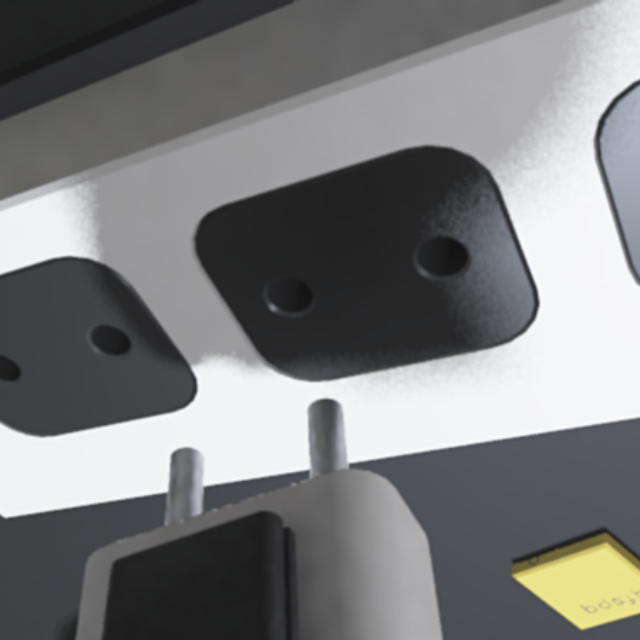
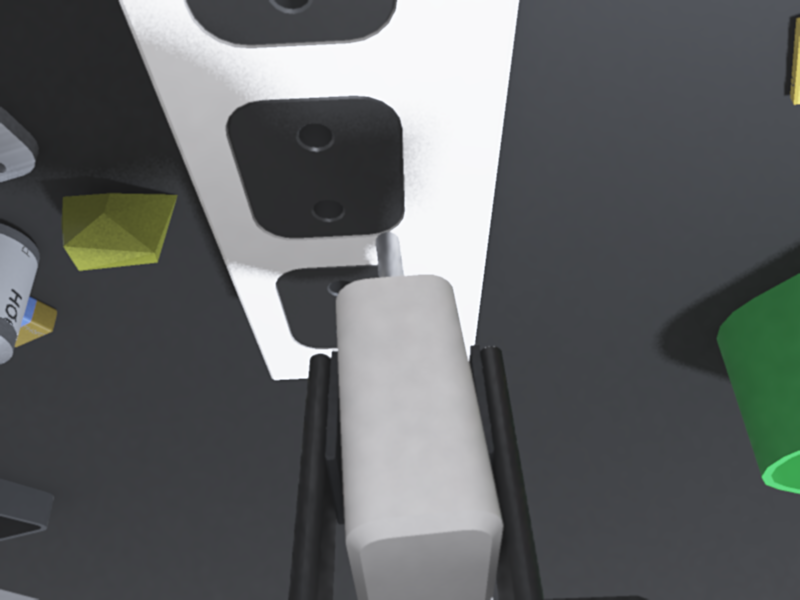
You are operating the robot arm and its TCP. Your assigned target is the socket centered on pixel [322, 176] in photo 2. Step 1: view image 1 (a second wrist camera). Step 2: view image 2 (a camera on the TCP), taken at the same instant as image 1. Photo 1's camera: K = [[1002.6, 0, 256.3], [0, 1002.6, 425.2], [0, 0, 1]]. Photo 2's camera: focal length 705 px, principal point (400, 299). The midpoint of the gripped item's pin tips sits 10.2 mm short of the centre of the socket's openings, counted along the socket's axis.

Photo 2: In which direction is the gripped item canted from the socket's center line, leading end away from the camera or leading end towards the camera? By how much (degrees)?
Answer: away, 12°
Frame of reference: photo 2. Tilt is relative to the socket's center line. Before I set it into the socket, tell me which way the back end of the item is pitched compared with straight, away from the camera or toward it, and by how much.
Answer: Toward the camera by 12°
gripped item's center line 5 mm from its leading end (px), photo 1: (254, 462)
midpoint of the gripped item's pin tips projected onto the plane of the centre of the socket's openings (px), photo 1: (270, 372)
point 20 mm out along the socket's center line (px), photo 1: (336, 407)
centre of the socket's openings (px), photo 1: (362, 279)
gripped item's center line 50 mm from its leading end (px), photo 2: (419, 521)
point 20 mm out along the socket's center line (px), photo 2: (320, 269)
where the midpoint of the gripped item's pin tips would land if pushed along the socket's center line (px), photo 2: (387, 234)
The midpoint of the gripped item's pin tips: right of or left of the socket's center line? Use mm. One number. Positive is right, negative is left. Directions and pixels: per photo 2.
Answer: 12
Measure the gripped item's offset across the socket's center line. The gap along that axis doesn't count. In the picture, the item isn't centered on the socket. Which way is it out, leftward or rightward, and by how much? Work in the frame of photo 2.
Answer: Rightward, 12 mm
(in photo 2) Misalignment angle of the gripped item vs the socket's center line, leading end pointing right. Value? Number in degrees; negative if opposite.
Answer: -2
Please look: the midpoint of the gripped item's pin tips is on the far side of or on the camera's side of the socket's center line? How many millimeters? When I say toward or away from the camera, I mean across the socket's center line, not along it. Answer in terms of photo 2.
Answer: far side, 17 mm
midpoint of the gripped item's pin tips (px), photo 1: (254, 431)
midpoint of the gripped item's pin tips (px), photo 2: (389, 276)
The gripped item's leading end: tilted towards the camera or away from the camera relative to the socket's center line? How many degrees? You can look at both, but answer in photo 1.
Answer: away, 4°
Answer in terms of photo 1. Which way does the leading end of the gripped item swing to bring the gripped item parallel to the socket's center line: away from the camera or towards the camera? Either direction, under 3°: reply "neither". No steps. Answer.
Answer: towards
